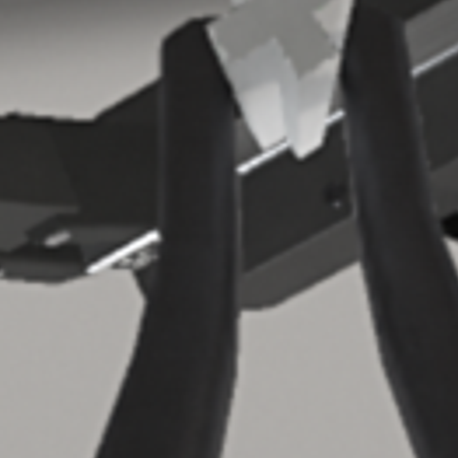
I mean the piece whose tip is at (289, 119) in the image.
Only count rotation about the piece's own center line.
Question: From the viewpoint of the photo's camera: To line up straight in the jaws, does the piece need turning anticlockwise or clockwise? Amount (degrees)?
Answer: Clockwise, 29 degrees
